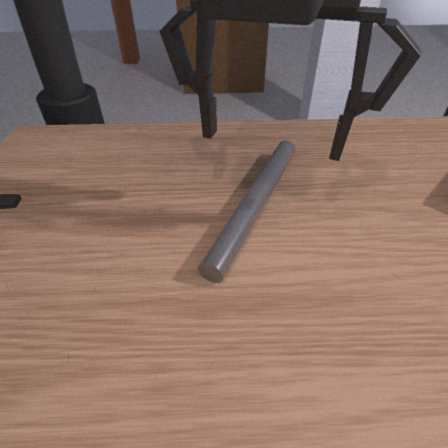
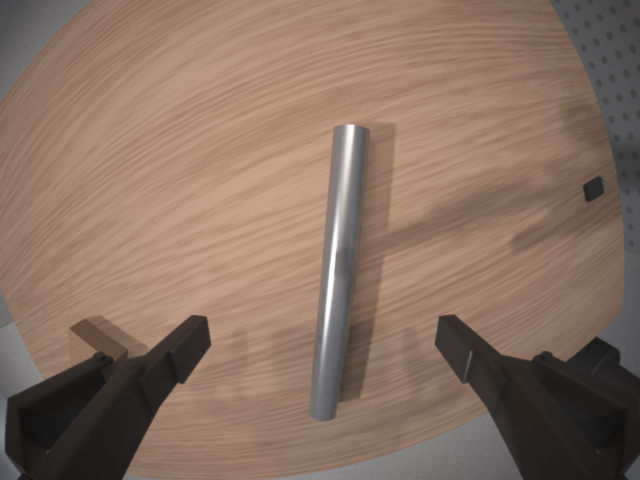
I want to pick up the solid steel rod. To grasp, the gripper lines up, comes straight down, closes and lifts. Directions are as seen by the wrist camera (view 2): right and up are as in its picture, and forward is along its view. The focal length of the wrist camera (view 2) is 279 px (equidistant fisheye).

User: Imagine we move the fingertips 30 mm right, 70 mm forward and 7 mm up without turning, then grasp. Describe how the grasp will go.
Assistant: It's held firmly, and lifts cleanly.

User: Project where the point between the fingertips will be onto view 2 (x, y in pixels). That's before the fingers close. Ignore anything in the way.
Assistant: [366, 289]

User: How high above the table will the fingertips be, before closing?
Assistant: 7 mm
